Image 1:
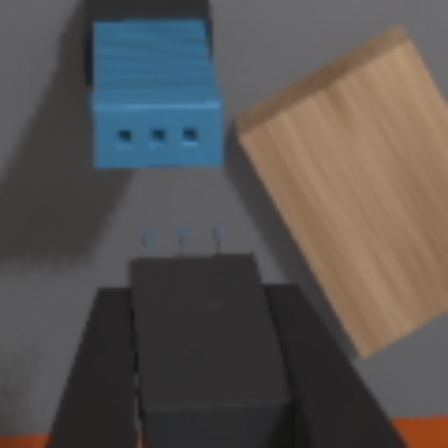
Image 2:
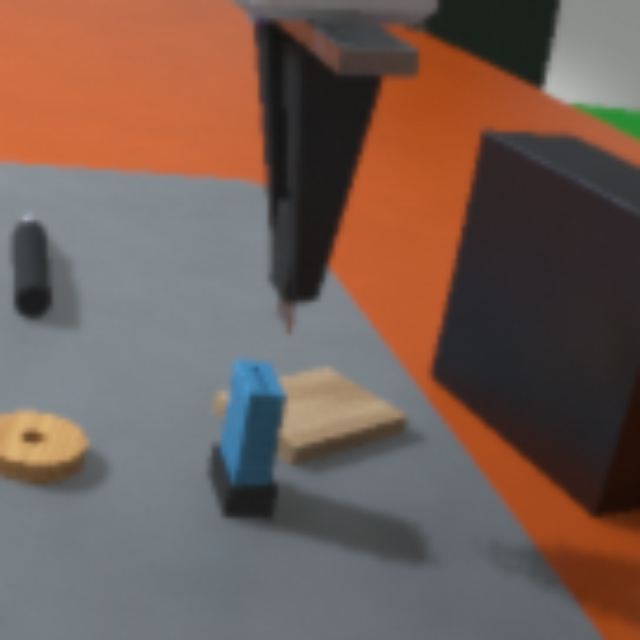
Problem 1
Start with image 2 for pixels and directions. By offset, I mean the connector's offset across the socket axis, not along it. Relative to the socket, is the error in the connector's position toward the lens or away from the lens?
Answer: Away from the lens

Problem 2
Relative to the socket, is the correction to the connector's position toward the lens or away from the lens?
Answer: Toward the lens

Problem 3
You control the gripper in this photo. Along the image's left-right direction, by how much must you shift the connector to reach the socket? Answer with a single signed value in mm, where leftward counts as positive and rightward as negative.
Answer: +3.5 mm
